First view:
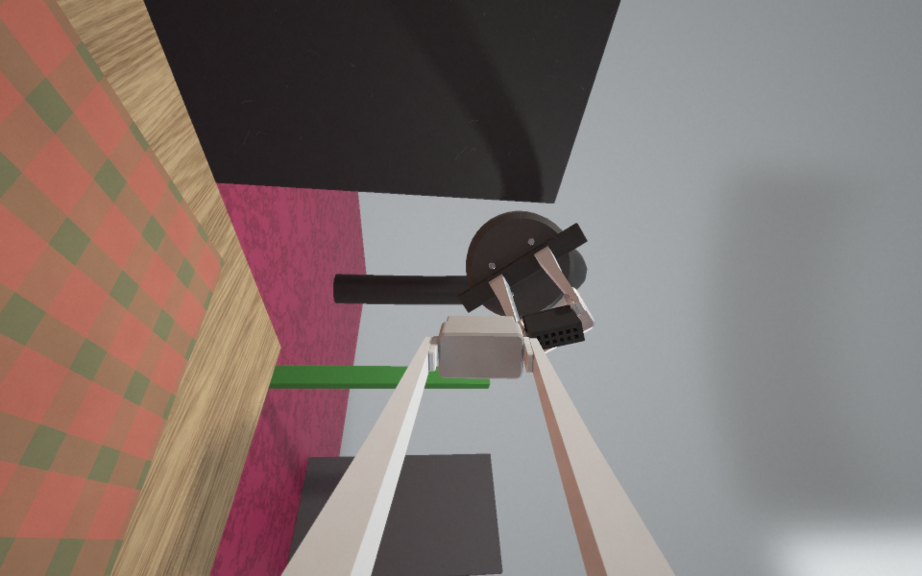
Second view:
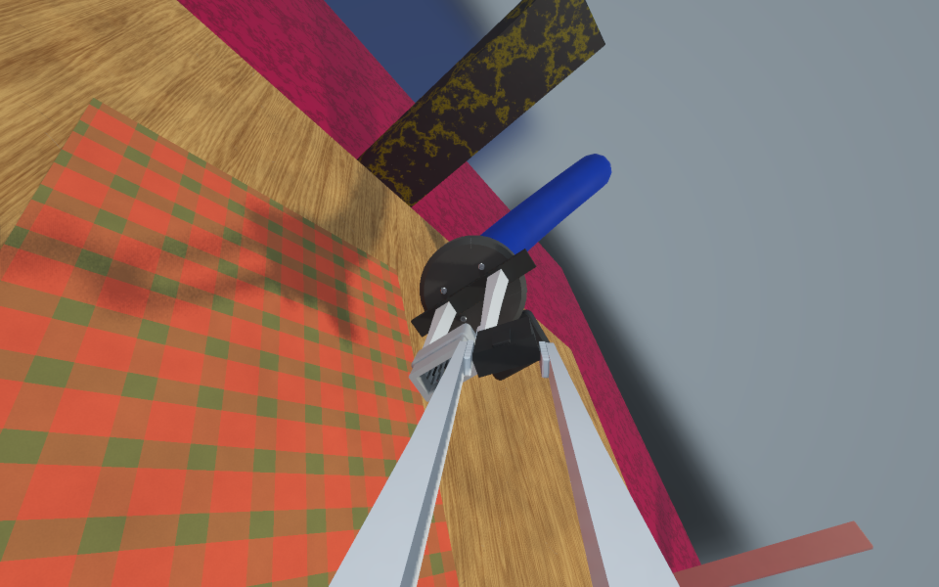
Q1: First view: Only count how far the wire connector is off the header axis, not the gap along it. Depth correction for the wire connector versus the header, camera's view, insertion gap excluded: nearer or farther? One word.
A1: nearer
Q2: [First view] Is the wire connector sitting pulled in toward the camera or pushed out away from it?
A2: Pushed out away from the camera, 10.8 mm.
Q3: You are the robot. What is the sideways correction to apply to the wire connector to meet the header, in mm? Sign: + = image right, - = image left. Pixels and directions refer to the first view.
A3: -29.6 mm
